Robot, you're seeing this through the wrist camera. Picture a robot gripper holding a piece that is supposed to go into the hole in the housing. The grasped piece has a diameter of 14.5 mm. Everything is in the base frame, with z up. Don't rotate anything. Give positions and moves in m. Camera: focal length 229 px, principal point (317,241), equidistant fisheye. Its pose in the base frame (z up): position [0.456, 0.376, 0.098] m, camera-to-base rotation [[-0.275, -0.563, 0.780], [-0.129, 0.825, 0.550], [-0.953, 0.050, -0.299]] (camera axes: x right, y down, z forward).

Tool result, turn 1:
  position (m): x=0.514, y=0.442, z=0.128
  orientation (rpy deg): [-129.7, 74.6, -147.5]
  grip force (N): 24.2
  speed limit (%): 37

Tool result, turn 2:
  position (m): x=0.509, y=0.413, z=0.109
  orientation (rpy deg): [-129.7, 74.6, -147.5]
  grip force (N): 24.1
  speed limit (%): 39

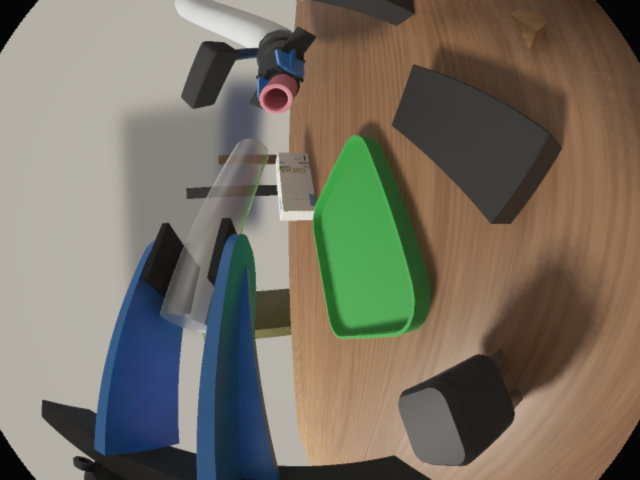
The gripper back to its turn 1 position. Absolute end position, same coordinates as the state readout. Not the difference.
x=0.514, y=0.442, z=0.128

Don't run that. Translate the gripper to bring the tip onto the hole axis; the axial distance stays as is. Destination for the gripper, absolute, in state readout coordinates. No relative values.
x=0.508, y=0.411, z=0.109
